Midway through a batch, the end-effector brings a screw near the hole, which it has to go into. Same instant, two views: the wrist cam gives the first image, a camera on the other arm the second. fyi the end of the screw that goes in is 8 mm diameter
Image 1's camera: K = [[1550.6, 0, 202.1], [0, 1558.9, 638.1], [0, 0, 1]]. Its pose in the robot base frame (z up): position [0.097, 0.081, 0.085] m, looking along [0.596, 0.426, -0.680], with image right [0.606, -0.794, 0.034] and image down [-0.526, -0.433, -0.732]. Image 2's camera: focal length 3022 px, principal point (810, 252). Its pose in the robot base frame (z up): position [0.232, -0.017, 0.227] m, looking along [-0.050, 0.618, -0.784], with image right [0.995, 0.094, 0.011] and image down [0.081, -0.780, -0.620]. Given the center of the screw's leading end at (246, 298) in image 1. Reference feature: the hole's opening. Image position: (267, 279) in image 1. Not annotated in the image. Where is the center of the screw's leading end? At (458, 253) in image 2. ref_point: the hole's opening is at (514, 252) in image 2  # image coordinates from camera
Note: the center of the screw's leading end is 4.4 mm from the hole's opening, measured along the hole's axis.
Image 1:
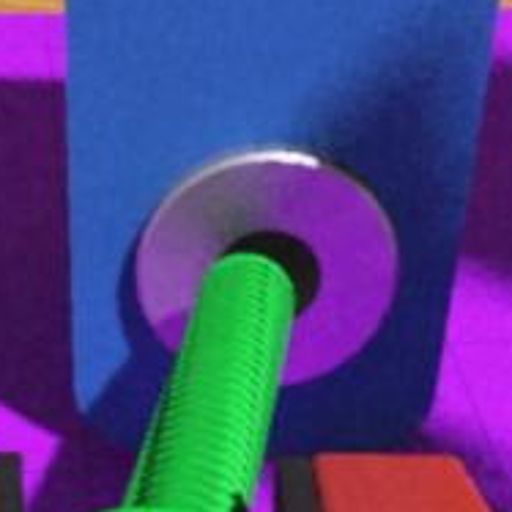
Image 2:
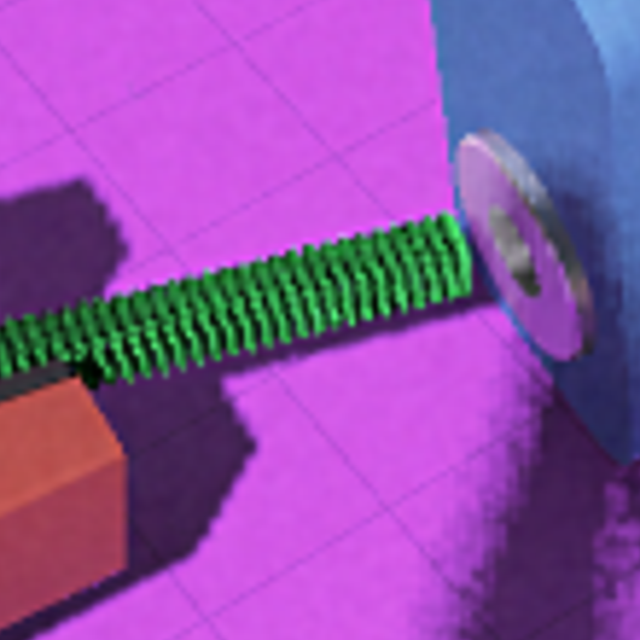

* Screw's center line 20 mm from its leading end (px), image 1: (213, 415)
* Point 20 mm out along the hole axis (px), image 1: (280, 419)
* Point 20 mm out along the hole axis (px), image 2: (309, 350)
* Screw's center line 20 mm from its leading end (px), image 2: (235, 308)
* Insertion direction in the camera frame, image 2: [0.84, -0.42, 0.34]
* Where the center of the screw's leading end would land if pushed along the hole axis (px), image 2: (502, 232)
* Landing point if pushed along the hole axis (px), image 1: (244, 270)
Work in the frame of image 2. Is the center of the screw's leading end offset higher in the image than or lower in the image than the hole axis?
Higher
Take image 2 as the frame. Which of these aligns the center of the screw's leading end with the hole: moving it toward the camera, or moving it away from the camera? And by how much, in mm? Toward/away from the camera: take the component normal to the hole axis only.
Toward, 0.5 mm
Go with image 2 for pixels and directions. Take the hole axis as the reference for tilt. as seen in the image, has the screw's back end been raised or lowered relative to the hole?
it's been raised.
